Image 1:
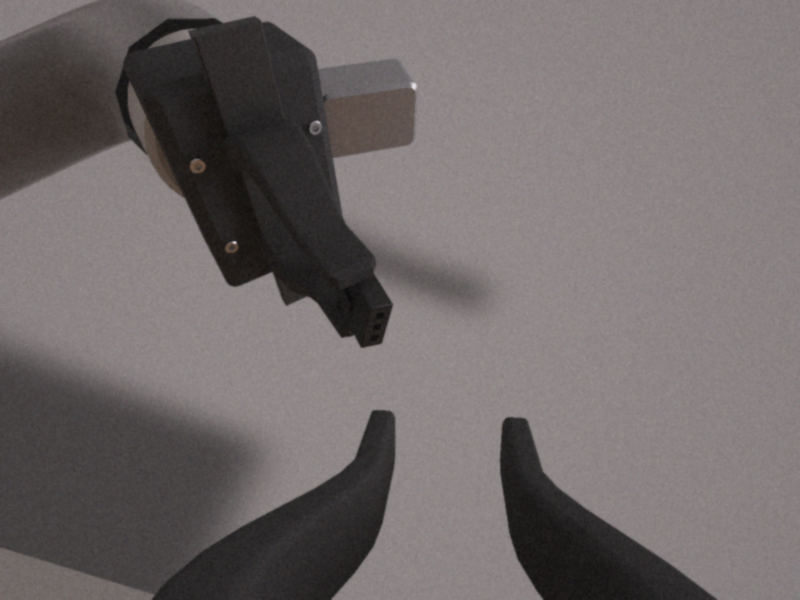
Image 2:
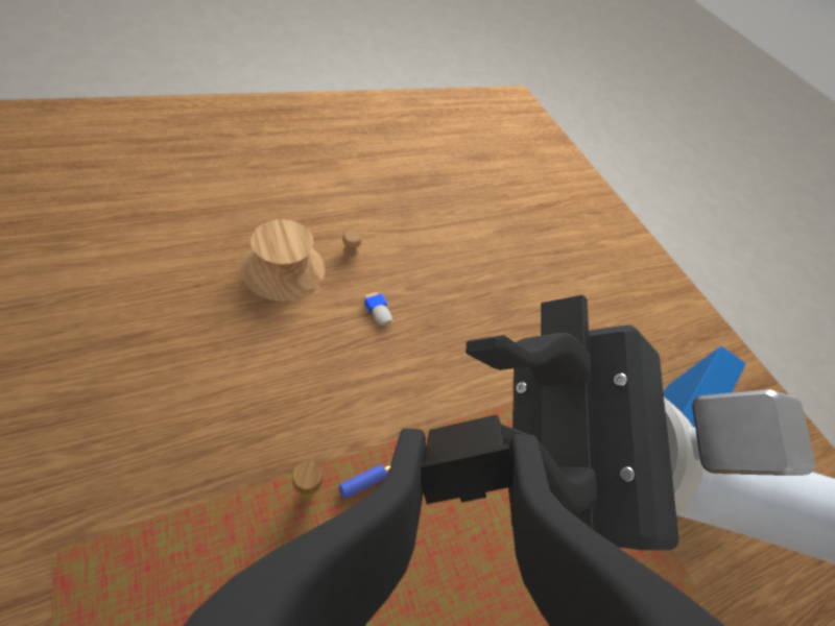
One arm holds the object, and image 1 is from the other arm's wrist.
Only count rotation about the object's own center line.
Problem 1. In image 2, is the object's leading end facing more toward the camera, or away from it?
away

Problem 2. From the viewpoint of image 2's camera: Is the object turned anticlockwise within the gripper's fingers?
yes

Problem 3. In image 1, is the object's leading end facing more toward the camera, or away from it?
toward
